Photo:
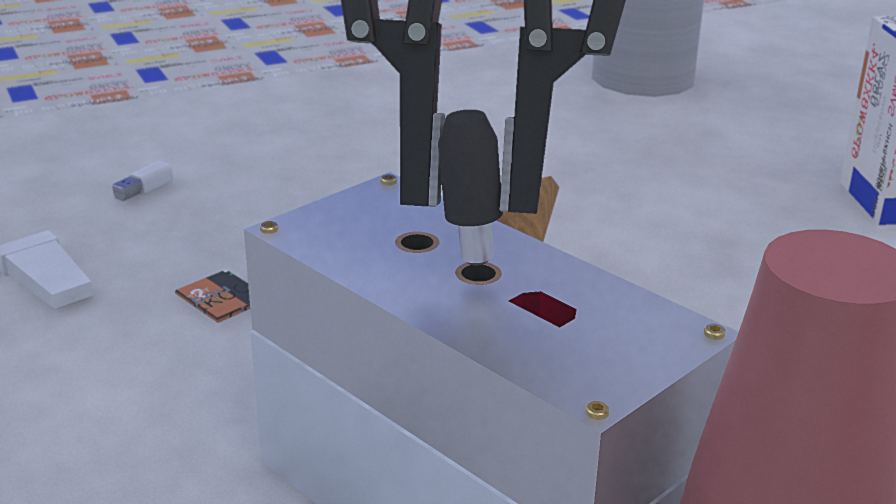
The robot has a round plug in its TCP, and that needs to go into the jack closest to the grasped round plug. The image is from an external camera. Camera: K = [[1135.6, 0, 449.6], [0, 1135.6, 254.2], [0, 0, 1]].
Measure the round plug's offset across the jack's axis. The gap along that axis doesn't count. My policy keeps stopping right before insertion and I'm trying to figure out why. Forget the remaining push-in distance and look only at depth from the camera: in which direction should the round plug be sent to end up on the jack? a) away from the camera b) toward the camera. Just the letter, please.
a

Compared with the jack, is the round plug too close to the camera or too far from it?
Too close

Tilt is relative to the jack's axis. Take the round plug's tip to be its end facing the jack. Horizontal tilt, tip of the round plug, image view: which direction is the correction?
Left

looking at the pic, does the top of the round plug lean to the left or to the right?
left

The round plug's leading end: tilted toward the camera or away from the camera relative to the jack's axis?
toward

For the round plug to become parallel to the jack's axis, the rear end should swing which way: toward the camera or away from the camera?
toward

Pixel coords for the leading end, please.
(477,260)

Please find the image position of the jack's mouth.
(478,273)

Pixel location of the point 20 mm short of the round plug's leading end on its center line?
(472,194)

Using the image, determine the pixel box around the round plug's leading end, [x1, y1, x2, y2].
[466, 255, 488, 265]

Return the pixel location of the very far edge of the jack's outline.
(478,264)

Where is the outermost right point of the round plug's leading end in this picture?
(488,259)

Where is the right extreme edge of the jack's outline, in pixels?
(495,273)

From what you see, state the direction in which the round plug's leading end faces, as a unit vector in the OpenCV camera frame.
[0.08, 0.90, 0.43]

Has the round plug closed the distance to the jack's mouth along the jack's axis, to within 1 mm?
no

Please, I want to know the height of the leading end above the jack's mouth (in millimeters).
6.0 mm

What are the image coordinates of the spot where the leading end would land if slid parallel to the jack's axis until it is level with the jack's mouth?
(477,278)

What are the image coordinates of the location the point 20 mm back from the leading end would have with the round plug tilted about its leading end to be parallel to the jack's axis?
(479,195)
